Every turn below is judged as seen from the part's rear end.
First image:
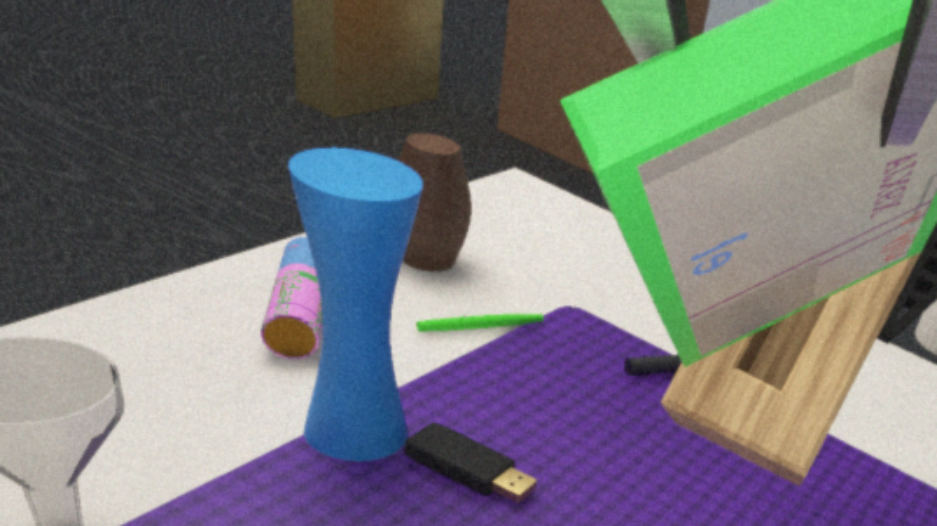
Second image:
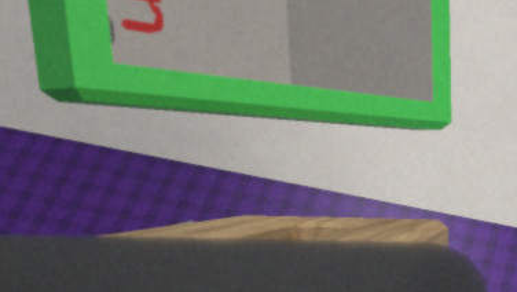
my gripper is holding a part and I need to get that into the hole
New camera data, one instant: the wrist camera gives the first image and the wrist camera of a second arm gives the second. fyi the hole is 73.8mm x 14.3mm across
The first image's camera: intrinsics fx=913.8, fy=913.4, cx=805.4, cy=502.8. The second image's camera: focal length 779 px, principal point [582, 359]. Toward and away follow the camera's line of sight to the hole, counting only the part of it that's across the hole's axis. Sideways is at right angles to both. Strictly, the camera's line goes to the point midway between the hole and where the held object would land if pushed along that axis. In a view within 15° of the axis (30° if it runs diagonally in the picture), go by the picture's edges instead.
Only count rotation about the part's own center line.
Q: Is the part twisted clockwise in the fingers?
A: No
